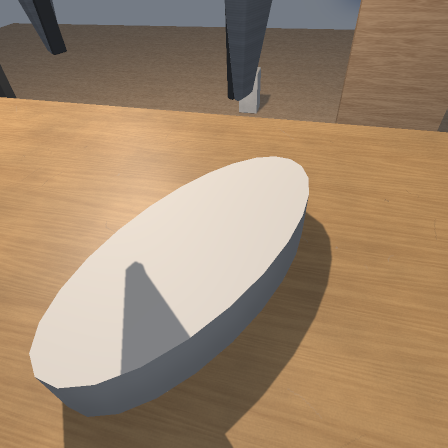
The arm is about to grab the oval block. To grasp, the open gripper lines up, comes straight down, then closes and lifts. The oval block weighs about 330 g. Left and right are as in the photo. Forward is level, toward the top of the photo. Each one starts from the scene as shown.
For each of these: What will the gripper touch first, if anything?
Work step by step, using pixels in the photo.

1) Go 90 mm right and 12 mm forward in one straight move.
Path of the gripper's tip: (132, 71) to (361, 51)
Height above the table: 111 mm to 111 mm
Nothing is in the way.
Answer: Nothing

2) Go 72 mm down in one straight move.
Path of the gripper's tip: (132, 71) to (164, 213)
Height above the table: 111 mm to 39 mm
Nothing is in the way.
Answer: Nothing

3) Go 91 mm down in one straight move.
Path of the gripper's tip: (132, 71) to (169, 237)
Height above the table: 111 mm to 21 mm
After 80 mm, a finger hits the oval block at (233, 264).
Answer: The oval block
